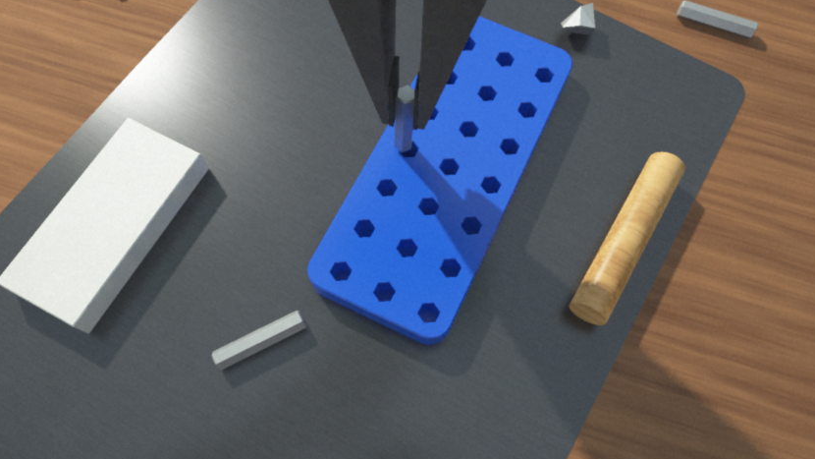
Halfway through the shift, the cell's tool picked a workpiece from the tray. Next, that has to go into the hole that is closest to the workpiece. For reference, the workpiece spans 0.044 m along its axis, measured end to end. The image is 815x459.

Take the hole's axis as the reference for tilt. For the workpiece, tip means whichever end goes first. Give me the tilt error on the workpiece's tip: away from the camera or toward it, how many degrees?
Away from the camera, 1.6°

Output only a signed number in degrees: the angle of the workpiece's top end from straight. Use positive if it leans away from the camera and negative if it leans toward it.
-1.6

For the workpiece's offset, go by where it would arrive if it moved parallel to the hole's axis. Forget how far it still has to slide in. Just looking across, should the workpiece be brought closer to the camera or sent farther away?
closer

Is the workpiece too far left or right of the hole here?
left

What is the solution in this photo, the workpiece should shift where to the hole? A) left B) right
B

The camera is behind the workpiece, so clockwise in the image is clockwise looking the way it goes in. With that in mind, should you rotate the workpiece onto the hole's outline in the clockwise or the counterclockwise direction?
Rotate it in the clockwise direction.
